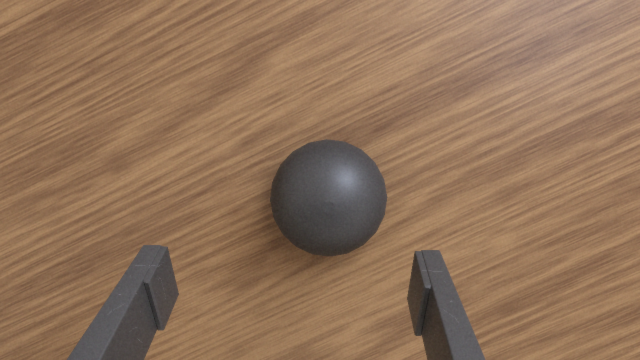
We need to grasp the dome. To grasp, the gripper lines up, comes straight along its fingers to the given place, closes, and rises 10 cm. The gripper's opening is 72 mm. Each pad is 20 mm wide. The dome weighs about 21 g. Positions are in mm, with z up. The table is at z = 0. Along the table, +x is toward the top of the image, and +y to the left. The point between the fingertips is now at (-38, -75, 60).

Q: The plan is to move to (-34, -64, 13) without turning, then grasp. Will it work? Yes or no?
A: No

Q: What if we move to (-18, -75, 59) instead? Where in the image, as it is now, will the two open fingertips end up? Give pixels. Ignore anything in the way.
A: (172, 205) and (411, 209)

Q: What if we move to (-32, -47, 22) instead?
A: (138, 225) and (320, 229)

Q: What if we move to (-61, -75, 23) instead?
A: (211, 297) and (391, 301)
